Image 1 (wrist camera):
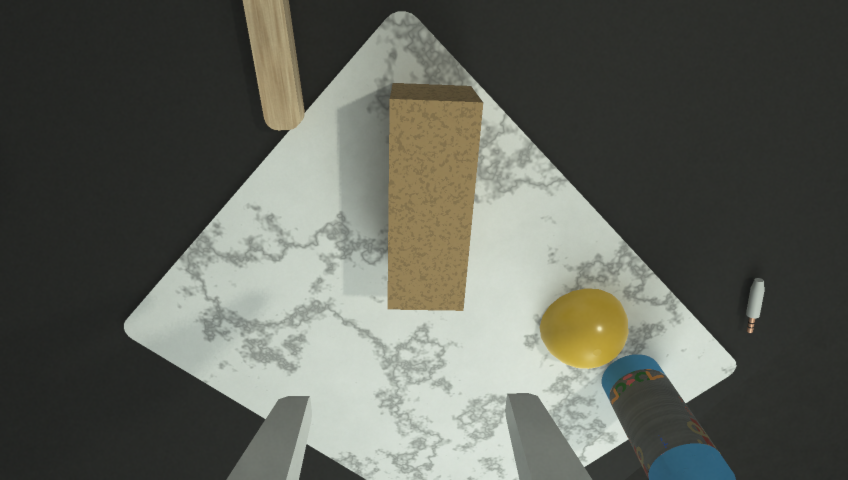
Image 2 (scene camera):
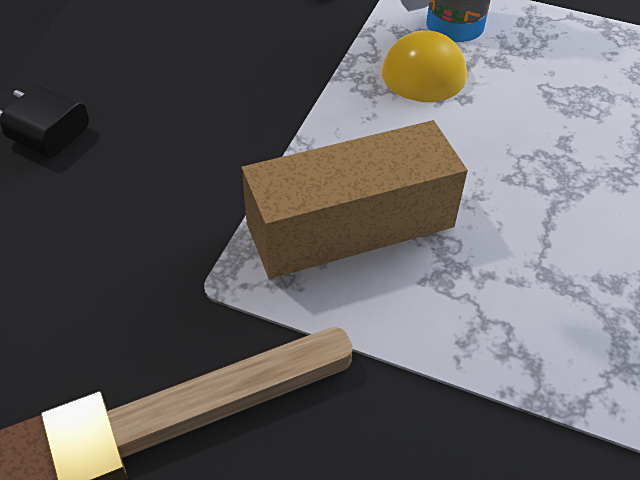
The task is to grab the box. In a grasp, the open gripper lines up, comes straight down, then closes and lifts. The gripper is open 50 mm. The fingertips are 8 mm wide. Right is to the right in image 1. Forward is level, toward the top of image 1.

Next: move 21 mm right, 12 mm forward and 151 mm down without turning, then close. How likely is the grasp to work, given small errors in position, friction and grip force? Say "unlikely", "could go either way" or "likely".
unlikely

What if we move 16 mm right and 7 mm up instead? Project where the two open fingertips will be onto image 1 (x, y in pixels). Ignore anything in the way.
(373, 423) and (576, 420)

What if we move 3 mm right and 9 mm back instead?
(327, 430) and (515, 427)
